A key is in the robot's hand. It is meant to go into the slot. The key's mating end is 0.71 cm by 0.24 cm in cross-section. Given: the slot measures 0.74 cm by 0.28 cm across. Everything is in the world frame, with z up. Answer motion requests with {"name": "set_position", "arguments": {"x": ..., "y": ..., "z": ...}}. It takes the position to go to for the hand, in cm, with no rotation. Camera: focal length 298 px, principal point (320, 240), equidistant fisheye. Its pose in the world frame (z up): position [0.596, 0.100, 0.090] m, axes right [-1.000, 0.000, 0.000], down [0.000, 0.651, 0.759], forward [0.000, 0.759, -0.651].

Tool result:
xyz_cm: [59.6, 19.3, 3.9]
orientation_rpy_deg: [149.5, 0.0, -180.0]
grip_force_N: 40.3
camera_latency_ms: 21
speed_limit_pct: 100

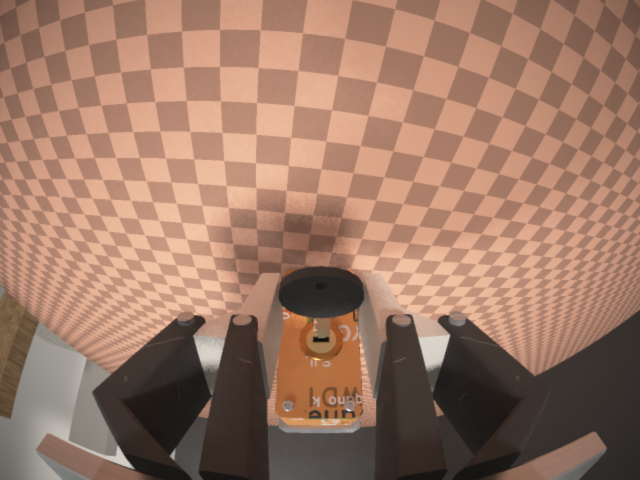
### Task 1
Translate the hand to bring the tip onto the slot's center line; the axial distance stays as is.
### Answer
{"name": "set_position", "arguments": {"x": 59.6, "y": 19.3, "z": 3.9}}
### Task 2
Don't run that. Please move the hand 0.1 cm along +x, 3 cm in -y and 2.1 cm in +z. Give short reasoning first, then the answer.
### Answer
Now at [59.6, 19.3, 3.9]
Move by [0.1, -3.0, 2.1]
x: 59.6 + 0.1 = 59.7
y: 19.3 - 3.0 = 16.3
z: 3.9 + 2.1 = 6.0
So: {"name": "set_position", "arguments": {"x": 59.7, "y": 16.3, "z": 6.0}}
